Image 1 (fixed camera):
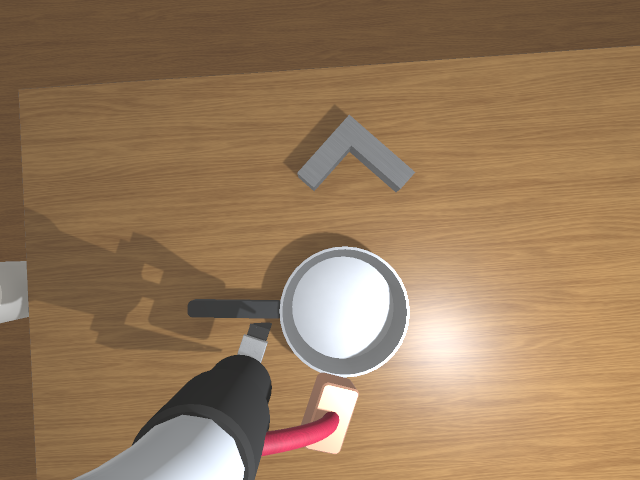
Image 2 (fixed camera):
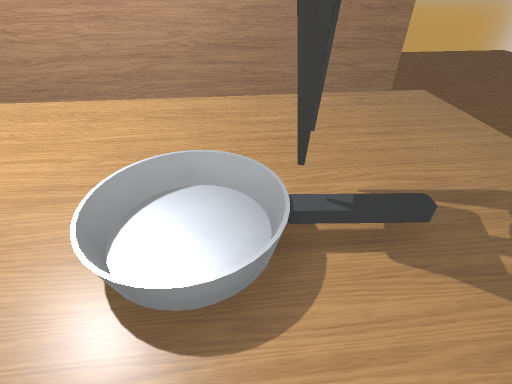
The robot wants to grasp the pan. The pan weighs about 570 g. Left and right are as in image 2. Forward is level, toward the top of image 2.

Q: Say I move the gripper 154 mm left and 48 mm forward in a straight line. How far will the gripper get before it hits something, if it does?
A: All the way
